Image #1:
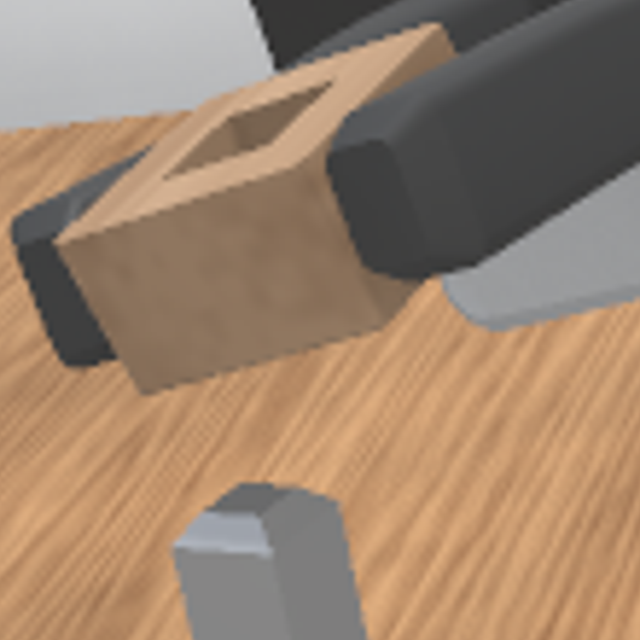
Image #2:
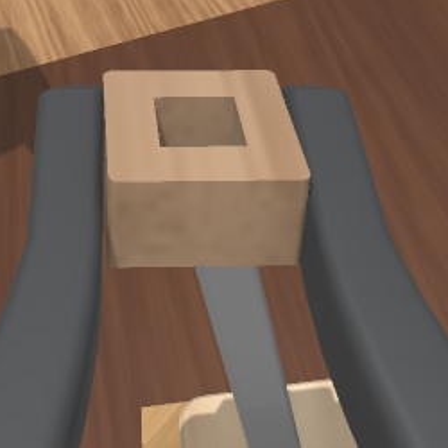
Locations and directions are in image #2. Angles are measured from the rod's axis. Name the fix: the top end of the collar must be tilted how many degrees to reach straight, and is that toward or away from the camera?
6 degrees toward the camera
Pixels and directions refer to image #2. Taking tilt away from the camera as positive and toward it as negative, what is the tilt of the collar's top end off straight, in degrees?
+6°
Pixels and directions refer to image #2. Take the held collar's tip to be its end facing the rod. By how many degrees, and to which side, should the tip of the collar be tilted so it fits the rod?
15° to the right
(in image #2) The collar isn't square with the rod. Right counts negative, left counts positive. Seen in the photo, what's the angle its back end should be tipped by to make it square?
15°
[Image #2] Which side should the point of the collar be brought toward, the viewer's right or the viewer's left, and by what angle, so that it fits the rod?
The viewer's right, 15°
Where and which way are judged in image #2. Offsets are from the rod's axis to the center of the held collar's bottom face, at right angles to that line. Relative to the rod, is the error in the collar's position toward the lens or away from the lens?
Toward the lens
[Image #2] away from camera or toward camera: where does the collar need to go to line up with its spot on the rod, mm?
away from camera, 9.3 mm
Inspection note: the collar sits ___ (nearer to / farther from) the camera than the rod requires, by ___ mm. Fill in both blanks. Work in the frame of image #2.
Nearer to, 9.3 mm
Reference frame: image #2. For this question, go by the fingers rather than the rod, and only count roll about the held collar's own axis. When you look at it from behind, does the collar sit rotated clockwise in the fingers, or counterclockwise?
counterclockwise
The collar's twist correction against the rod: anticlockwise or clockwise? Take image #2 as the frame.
The twist correction is clockwise.
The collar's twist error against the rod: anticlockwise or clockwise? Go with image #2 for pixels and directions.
The twist error is anticlockwise.
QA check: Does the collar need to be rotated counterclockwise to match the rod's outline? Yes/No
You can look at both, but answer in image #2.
No
